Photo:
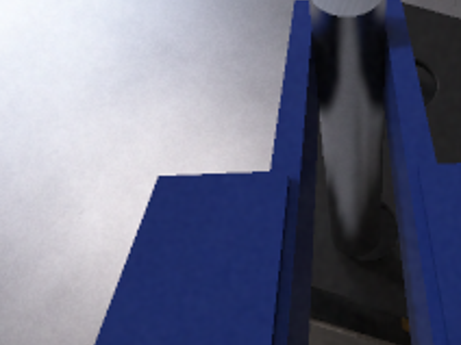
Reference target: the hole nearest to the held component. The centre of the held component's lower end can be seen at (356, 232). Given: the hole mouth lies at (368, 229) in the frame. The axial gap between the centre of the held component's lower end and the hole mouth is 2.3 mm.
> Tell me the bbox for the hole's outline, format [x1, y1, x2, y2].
[338, 200, 397, 259]
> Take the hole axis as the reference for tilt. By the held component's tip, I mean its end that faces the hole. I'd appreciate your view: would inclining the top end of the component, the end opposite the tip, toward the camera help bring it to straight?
Yes
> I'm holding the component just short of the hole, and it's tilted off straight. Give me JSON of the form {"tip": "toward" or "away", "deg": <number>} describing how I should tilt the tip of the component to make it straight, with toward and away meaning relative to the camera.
{"tip": "away", "deg": 5.2}
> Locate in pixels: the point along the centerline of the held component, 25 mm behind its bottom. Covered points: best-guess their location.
(354, 180)
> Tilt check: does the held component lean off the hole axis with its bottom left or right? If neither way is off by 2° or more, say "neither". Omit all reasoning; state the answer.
right
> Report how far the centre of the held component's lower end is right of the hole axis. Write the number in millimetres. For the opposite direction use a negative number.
-2.5
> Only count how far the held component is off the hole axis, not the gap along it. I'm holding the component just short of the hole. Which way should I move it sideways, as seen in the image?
Right.
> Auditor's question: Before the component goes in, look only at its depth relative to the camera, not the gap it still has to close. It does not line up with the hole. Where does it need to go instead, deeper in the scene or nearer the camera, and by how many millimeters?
Deeper in the scene, 1.9 mm
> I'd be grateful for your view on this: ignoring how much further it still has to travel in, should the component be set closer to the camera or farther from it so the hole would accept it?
farther
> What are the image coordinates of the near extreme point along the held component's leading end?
(350, 256)
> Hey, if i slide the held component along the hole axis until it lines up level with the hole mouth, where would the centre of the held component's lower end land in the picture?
(355, 235)
